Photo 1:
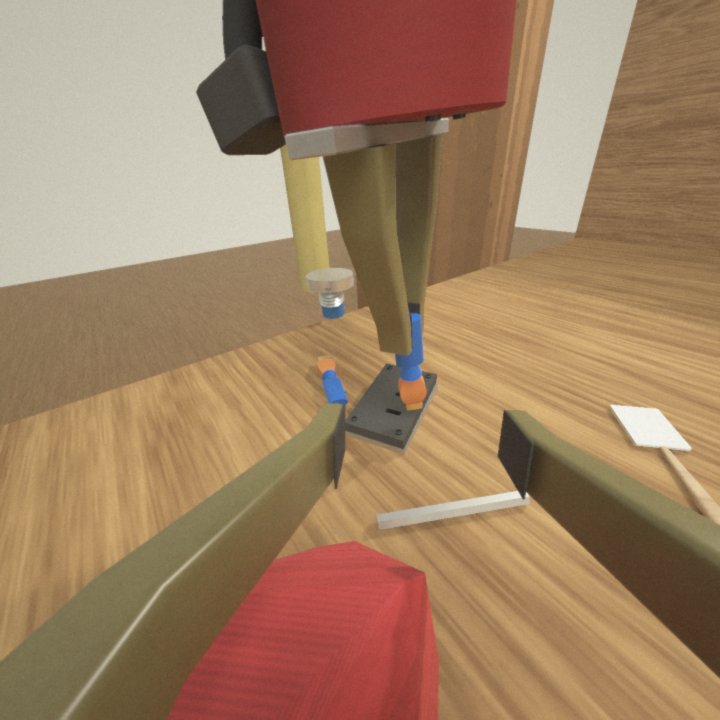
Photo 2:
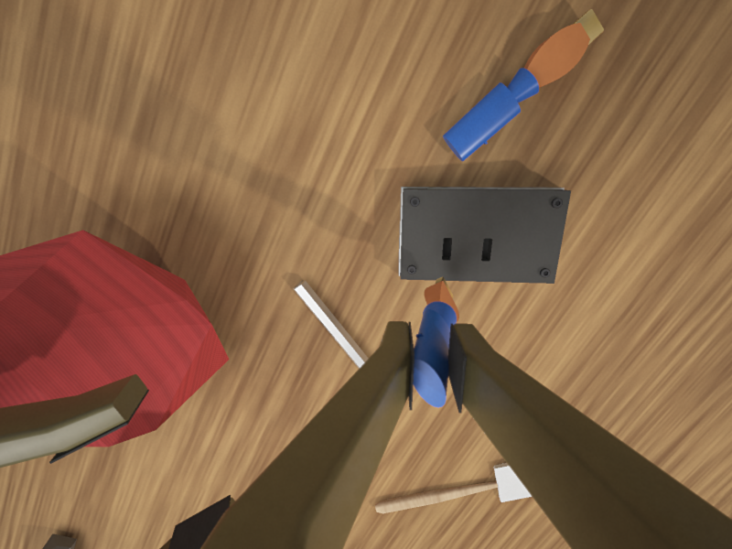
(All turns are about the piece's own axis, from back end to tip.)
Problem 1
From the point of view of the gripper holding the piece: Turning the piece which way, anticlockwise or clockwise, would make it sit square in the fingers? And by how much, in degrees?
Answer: Clockwise, 30.3 deg
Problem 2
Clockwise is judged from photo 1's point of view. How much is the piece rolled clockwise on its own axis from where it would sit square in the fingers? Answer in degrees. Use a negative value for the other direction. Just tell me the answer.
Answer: -30.3
